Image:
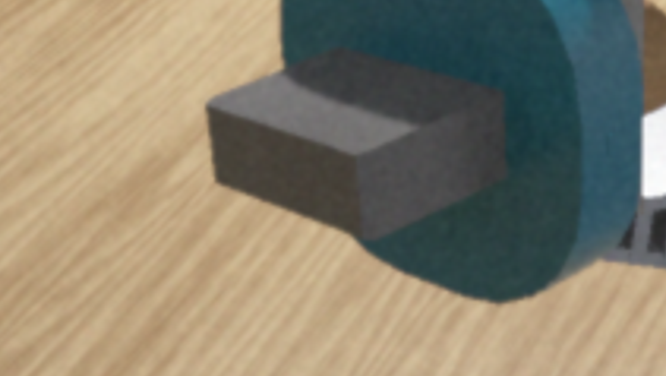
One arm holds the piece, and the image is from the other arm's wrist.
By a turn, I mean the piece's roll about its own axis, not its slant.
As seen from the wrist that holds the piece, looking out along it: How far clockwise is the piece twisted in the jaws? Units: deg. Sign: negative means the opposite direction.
+11.5

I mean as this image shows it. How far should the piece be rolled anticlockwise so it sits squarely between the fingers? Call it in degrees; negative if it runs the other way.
-11.5
